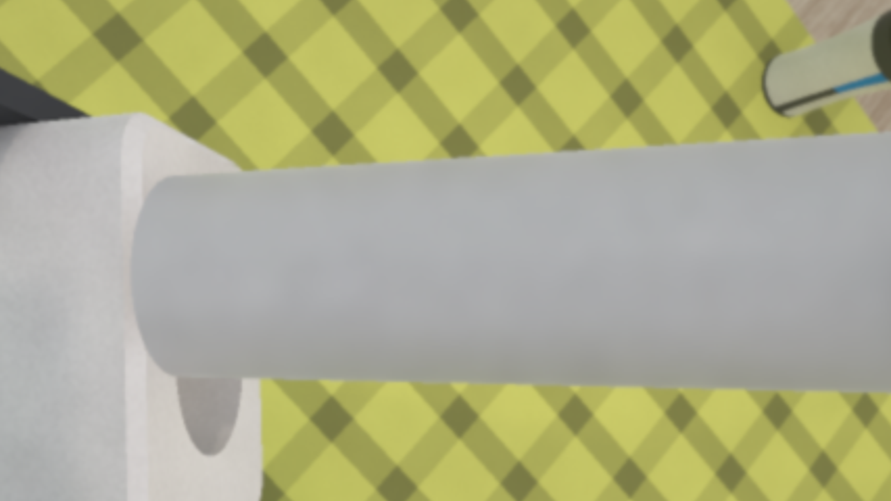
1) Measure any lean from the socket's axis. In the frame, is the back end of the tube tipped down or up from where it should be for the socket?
down
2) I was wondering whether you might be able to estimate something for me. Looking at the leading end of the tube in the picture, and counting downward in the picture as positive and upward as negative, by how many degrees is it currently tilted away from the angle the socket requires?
-2°
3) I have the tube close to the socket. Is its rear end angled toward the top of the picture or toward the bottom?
Bottom
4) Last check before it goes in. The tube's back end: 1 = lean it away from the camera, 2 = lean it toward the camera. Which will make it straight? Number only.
1
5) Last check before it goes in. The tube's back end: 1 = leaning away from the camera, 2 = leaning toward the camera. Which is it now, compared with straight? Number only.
2
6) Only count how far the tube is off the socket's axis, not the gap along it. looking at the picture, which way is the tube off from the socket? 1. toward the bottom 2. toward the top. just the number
2
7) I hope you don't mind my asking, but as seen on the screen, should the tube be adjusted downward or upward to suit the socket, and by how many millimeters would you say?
Downward, 11.5 mm
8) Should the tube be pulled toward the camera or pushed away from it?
pushed
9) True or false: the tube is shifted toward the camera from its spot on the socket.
True
